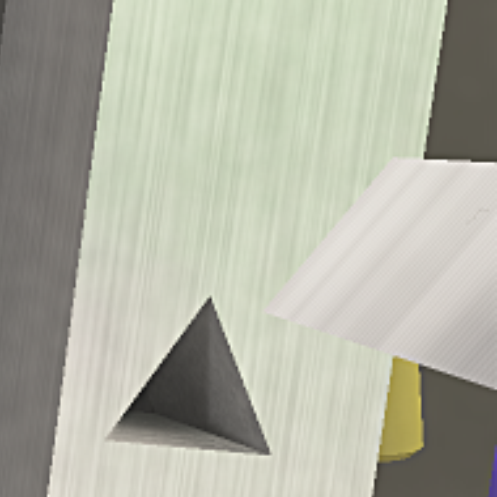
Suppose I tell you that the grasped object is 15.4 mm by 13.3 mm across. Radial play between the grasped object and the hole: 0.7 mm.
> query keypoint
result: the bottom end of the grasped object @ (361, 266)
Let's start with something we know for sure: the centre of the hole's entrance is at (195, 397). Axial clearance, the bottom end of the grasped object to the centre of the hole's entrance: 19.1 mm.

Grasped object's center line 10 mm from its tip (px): (449, 285)
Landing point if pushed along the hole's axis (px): (216, 254)
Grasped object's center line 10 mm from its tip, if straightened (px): (466, 275)
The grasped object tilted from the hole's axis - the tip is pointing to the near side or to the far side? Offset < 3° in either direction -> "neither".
Far side
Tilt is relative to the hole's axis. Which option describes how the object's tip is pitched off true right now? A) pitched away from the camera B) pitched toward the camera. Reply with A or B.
A
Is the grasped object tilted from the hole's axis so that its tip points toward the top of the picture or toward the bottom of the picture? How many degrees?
Up, 6°
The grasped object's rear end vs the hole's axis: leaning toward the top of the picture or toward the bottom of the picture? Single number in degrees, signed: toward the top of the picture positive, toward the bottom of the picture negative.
-6
